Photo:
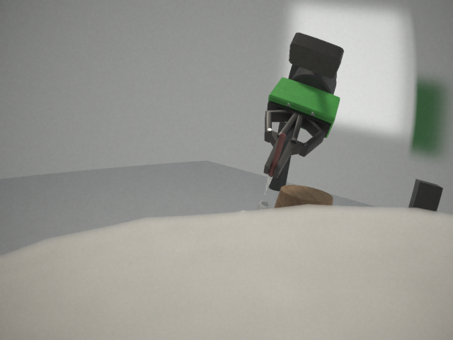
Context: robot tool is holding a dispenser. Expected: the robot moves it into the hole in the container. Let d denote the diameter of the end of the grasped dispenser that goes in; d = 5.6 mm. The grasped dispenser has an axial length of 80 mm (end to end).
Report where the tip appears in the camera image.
(264, 194)
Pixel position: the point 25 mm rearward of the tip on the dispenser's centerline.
(270, 177)
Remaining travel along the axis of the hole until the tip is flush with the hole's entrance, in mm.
10.3 mm
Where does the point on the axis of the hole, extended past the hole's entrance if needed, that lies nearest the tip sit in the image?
(267, 197)
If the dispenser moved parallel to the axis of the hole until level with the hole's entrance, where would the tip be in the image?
(262, 201)
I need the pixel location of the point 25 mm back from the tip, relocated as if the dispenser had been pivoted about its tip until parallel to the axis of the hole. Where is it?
(271, 176)
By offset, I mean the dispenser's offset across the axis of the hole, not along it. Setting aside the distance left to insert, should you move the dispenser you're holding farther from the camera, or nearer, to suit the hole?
Nearer
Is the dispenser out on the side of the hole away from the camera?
Yes
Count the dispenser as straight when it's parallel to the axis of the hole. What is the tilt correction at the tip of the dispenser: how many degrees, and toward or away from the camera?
6° toward the camera
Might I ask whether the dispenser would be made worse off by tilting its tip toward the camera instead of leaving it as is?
No
